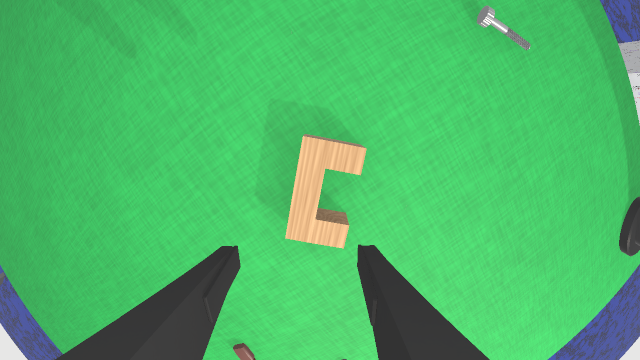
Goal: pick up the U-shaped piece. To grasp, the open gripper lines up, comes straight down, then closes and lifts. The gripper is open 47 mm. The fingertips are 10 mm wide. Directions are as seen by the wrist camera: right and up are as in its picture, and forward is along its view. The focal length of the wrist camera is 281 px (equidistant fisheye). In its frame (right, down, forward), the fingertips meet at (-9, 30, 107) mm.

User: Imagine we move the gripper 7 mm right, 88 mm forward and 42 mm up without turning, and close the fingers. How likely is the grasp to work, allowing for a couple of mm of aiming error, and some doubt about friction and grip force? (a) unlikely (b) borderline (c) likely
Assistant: a

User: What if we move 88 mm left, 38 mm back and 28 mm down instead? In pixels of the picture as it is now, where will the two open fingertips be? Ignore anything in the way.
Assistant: (42, 314) and (111, 342)

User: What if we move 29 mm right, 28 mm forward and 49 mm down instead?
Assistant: (313, 330) and (400, 325)

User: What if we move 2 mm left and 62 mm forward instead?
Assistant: (264, 229) and (341, 228)

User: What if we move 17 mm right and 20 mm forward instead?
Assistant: (285, 246) and (386, 243)
